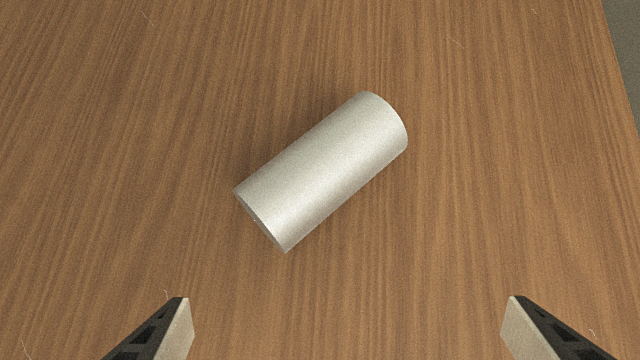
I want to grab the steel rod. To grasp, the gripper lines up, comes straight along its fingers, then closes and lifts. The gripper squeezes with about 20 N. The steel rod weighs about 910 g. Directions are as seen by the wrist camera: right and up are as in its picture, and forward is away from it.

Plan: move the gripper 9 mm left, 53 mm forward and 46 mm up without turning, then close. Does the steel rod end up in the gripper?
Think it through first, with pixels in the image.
Open fingertips: (212, 170) and (423, 170)
Their height above the table: 49 mm
Way in: clear.
Between the pads: nothing. They close 3 mm to the side of it.
Answer: No.

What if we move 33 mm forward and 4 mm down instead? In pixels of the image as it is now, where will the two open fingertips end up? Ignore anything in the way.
(221, 295) and (462, 294)

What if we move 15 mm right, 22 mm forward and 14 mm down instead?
(254, 332) and (513, 331)

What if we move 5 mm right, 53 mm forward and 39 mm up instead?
(244, 184) and (456, 184)

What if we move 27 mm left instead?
(104, 316) and (416, 315)
